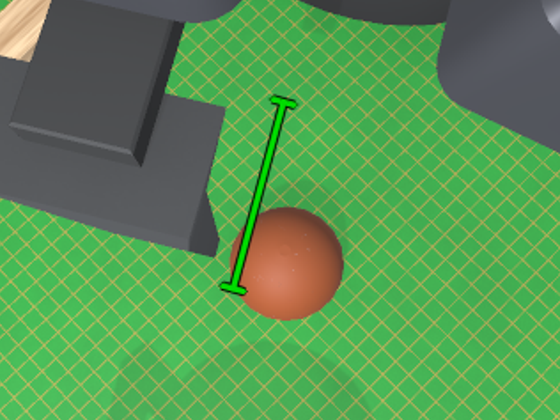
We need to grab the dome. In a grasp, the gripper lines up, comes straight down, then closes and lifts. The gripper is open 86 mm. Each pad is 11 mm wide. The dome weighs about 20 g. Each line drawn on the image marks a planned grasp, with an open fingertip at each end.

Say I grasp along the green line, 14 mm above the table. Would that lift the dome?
No
